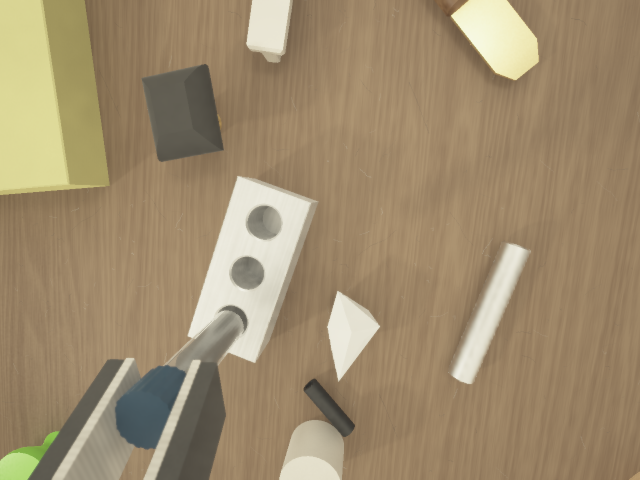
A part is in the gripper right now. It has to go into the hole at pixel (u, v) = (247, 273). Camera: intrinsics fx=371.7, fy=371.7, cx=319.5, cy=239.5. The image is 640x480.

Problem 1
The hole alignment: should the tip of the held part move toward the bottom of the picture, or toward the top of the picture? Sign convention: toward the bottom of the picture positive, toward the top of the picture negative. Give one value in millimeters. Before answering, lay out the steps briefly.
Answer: Tip at [229, 324], hole at [247, 273]
Gap along the axis ≈ 21.8 mm
Pushed straight in, it lands at [246, 308]
Its miss has a component of 34.5 px toward the bottom of the picture
Scale that way ≈ 2.19 px/mm
Offset = 34.5 / 2.19 = 15.8 mm
Answer: -15.8
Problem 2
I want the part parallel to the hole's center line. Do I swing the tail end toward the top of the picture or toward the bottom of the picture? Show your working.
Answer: Tip at [229, 324]
50 mm back along its center line: [160, 401]
If it were straight, that would be at [160, 392]
The difference has a component of 9.2 px toward the bottom of the picture
At about 3.65 px/mm, that's 9.2 / 3.65 = 2.5 mm
Its tail end leans asin(2.5 / 50) = 3° that way, so its tip points toward the top of the picture
Answer: Up
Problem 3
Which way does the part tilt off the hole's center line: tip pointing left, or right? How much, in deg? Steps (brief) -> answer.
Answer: Tip at [229, 324]
50 mm back along its center line: [160, 401]
If it were straight, that would be at [160, 392]
The difference has a component of 0.1 px right
At about 3.67 px/mm, that's 0.1 / 3.67 = 0.0 mm
Its tail end leans asin(0.0 / 50) = 0° that way
Answer: 0 degrees
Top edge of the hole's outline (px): [246, 256]
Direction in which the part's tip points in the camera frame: [0.11, -0.17, 0.98]
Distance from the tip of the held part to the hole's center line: 15.7 mm
